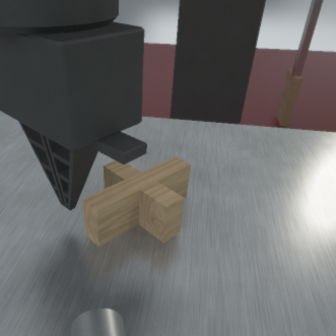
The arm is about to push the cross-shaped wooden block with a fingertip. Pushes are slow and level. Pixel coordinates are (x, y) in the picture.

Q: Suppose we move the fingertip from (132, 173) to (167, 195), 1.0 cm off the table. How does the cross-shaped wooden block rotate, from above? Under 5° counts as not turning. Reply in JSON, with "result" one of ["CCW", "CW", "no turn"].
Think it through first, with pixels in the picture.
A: In the picture, it goes mostly right.
The center of mass is at (140, 198). Projected to the push's height, it's at (140, 203).
The push's line passes above the center of mass.
Pushing right, above the center of mass, turns it clockwise.
Answer: {"result": "CW"}
